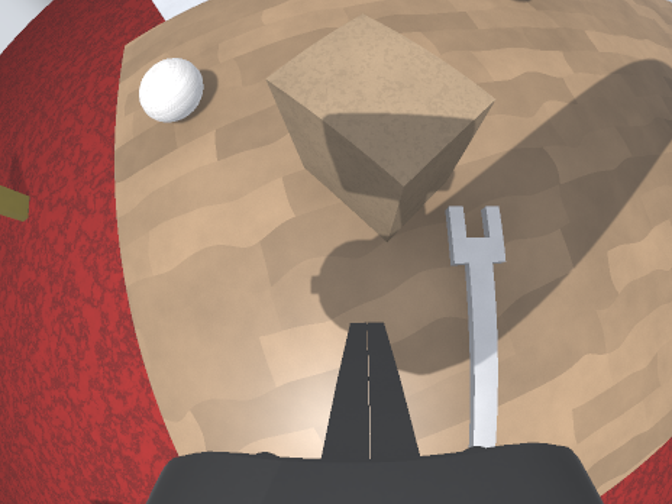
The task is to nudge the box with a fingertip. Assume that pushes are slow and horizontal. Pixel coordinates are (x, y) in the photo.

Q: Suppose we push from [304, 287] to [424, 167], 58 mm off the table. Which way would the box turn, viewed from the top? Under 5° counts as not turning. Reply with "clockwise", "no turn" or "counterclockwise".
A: counterclockwise
